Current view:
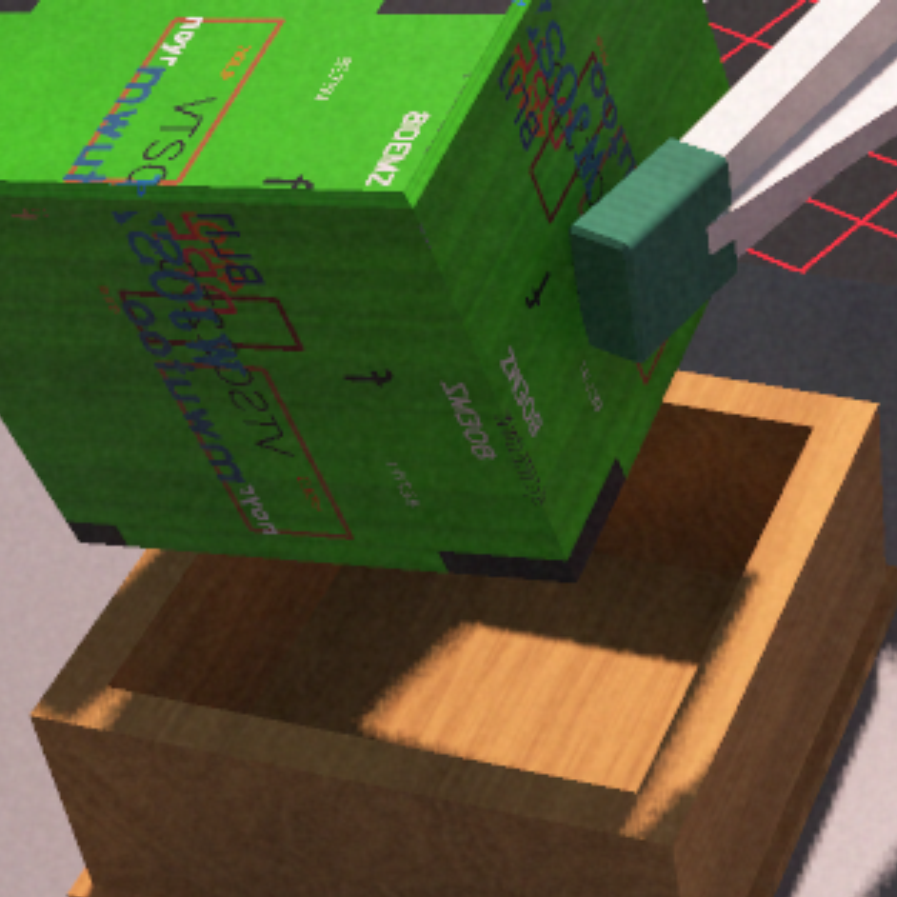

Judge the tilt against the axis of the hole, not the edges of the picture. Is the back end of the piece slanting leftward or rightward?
It slants leftward.

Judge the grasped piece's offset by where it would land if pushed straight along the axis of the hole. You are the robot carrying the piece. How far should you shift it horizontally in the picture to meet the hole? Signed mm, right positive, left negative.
+1.0 mm

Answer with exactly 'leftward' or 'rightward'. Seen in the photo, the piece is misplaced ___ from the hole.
leftward

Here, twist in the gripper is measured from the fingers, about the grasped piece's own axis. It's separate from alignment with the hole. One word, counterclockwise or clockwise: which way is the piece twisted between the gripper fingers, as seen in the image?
counterclockwise

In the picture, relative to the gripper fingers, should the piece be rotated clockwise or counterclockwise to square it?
It should be rotated clockwise.

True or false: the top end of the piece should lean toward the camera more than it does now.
False

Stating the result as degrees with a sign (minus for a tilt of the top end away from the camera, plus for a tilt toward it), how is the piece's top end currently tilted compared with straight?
+2°
